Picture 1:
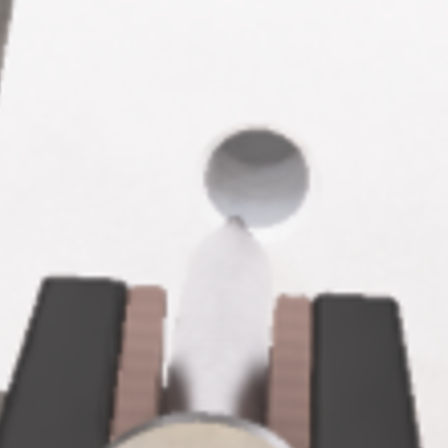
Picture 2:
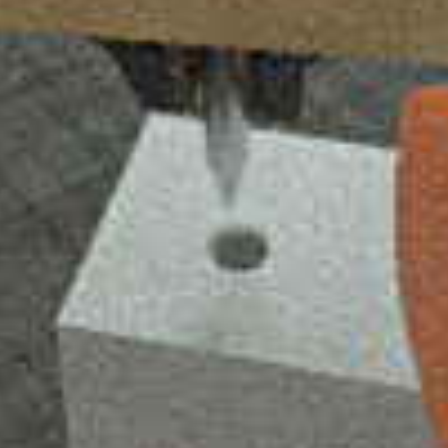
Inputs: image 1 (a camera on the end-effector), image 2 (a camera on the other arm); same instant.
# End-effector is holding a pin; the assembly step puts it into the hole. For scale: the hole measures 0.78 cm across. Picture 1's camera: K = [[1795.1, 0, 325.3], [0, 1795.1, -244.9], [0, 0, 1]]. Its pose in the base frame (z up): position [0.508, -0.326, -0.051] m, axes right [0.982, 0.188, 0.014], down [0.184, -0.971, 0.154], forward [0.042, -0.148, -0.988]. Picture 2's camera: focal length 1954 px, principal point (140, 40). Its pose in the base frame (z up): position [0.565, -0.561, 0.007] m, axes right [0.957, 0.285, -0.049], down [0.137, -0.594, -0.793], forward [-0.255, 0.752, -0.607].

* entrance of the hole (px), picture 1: (256, 183)
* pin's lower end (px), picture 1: (235, 221)
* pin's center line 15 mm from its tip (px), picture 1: (223, 320)
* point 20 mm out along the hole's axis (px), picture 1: (249, 308)
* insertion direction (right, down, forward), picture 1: [-0.01, -0.15, 0.99]
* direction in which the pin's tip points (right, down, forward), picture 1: [0.00, -0.15, 0.99]
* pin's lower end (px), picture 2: (228, 205)
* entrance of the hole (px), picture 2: (239, 247)
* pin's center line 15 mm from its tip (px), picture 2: (224, 117)
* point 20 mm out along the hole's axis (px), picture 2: (236, 133)
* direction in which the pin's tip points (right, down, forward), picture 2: [0.06, 0.80, 0.60]
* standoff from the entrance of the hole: 0.0073 m
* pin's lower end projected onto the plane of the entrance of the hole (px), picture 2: (229, 245)
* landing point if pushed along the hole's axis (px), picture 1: (238, 180)
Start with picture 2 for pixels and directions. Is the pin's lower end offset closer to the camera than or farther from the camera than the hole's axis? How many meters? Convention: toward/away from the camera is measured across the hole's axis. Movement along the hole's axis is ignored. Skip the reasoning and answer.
0.0004 m farther
